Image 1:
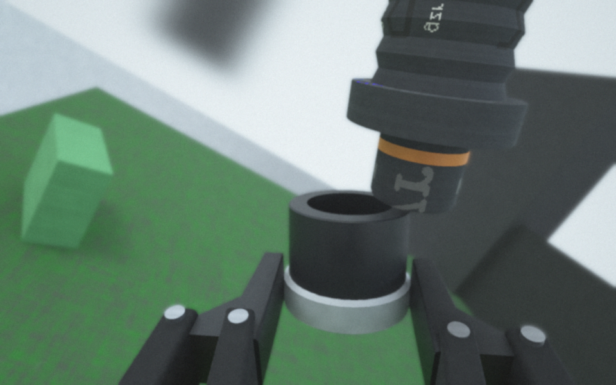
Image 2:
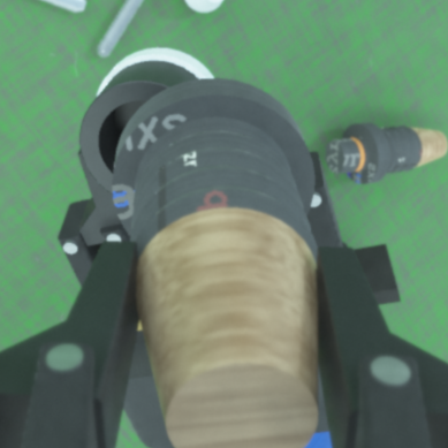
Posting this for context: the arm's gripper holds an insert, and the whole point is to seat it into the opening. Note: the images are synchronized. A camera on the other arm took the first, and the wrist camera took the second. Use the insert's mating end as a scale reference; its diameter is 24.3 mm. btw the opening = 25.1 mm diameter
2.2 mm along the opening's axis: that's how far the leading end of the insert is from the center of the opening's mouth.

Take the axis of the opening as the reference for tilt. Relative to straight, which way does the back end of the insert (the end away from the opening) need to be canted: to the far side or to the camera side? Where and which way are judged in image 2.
Camera side
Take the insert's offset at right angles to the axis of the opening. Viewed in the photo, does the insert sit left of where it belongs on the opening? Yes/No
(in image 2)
No
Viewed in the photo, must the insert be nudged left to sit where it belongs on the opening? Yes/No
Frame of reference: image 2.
Yes
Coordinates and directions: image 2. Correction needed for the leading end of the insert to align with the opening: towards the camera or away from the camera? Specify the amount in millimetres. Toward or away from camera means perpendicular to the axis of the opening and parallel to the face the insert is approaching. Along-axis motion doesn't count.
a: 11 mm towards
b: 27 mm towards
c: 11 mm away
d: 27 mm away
c
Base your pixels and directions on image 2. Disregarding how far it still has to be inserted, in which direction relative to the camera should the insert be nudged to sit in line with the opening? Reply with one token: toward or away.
away
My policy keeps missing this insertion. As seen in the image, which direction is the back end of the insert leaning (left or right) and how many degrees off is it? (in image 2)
Right, 9 degrees
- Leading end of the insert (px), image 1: (411, 197)
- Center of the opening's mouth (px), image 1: (349, 202)
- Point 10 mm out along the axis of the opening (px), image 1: (350, 169)
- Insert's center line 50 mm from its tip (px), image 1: (453, 8)
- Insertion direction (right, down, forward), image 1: [-0.01, 0.97, 0.24]
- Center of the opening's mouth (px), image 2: (143, 145)
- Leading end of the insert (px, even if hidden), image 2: (206, 130)
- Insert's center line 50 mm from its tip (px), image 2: (219, 238)
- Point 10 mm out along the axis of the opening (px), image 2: (136, 159)
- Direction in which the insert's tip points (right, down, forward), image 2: [-0.01, -0.42, 0.91]
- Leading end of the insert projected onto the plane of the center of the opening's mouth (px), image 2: (207, 127)
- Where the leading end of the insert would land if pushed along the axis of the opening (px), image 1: (410, 204)
